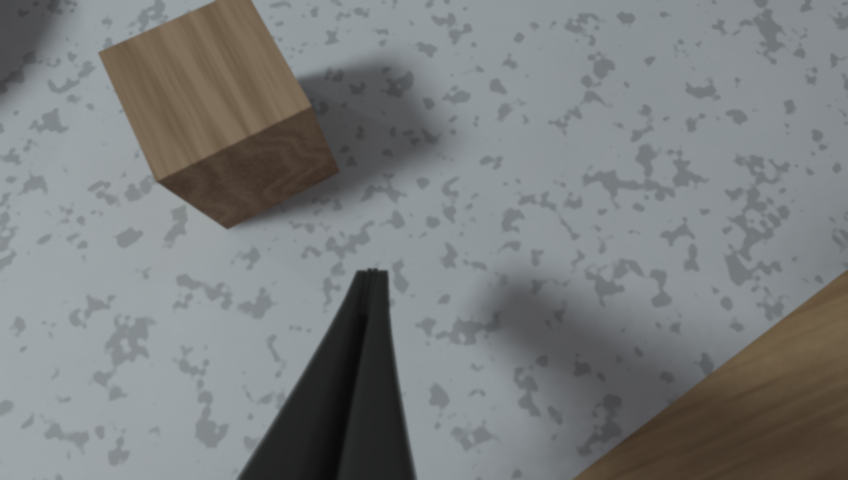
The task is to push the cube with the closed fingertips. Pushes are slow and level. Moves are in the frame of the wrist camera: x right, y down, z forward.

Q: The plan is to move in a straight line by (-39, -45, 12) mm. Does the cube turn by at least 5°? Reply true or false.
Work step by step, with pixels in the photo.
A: The push goes from (374, 300) to (220, 107).
In the photo, it goes mostly up.
The center of mass is at (235, 120). Projected to the push's height, it's at (213, 92).
The push's line passes through the center of mass.
Pushing up, through the center of mass, slides it with almost no turn.
Answer: false
